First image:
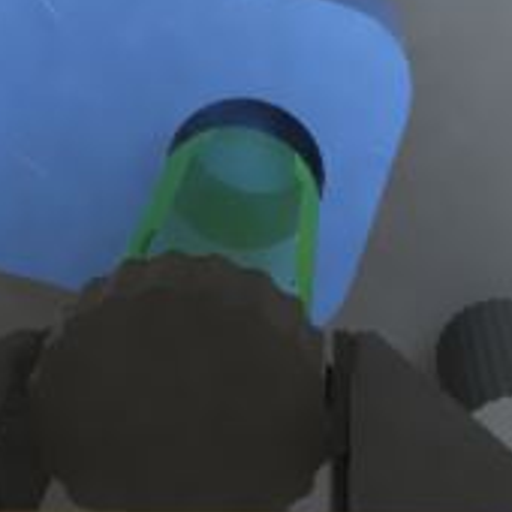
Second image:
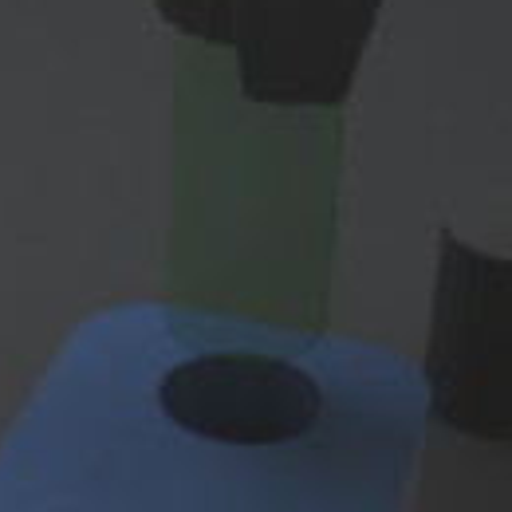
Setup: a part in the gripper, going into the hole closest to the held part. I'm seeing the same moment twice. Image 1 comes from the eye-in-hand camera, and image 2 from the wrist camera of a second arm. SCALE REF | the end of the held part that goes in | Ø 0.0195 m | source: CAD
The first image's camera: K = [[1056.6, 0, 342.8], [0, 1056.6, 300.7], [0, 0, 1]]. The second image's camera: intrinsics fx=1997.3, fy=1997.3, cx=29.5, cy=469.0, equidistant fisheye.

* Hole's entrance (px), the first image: [244, 176]
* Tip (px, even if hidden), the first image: [238, 203]
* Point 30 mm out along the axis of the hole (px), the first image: [217, 276]
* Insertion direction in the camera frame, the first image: [0.01, -0.45, 0.89]
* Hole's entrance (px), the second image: [241, 396]
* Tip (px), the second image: [244, 325]
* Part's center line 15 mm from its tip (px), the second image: [252, 215]
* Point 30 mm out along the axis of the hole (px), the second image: [257, 179]
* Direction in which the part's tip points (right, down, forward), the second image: [0.00, 0.81, 0.58]
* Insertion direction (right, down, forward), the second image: [0.00, 0.81, 0.59]
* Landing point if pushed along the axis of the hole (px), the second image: [239, 396]
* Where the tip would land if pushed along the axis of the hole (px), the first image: [246, 174]
